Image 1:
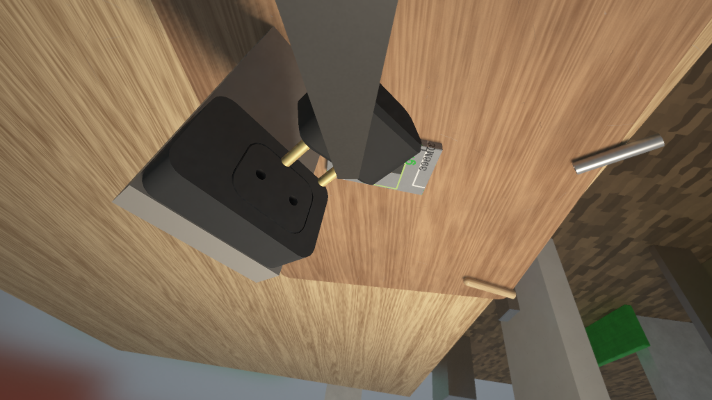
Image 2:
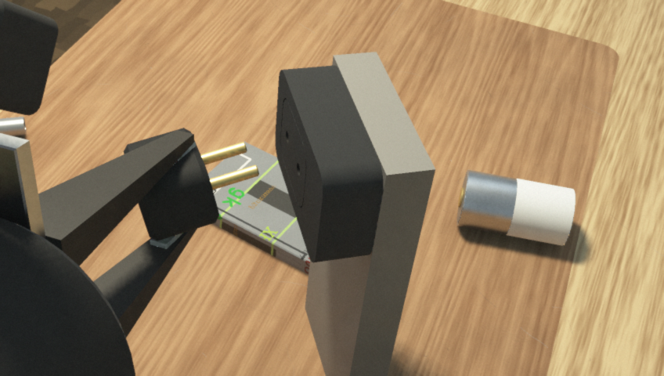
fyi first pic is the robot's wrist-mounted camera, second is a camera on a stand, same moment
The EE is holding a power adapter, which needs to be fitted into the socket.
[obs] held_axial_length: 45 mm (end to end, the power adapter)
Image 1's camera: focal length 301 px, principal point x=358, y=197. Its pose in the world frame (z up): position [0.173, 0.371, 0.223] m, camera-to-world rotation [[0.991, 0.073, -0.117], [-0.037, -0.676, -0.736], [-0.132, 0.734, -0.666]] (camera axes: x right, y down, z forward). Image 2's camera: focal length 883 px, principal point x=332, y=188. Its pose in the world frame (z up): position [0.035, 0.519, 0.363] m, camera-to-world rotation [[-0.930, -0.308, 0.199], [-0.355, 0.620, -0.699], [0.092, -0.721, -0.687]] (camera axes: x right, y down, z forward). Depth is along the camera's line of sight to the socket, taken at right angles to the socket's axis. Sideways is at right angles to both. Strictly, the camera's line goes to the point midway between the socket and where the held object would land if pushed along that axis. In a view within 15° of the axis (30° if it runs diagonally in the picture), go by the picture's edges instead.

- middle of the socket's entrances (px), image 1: x=277, y=188
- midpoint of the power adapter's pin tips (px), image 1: x=303, y=173
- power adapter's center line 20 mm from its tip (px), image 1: x=337, y=145
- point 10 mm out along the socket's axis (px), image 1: x=292, y=179
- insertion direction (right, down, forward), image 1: [-0.78, 0.34, 0.53]
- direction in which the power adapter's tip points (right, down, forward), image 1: [-0.74, 0.51, 0.45]
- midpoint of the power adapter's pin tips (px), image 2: x=251, y=158
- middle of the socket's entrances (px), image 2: x=292, y=152
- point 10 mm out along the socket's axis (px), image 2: x=267, y=155
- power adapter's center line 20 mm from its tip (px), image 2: x=201, y=173
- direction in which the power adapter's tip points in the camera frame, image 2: [0.94, -0.30, 0.19]
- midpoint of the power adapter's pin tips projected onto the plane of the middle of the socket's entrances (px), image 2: x=292, y=153
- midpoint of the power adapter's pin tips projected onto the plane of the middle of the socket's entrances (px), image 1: x=278, y=187

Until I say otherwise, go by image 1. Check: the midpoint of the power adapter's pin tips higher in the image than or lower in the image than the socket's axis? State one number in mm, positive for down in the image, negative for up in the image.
-0.1

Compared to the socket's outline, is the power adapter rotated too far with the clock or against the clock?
against

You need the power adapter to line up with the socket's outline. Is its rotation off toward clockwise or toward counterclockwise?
It's off toward counterclockwise.

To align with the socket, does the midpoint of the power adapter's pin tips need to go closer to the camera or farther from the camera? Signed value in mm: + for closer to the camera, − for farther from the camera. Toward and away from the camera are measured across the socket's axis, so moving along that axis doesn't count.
0.9

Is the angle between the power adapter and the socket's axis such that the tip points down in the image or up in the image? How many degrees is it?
9 degrees down

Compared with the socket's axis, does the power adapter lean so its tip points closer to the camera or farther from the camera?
closer

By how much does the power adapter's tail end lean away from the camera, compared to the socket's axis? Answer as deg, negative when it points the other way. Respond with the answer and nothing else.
6
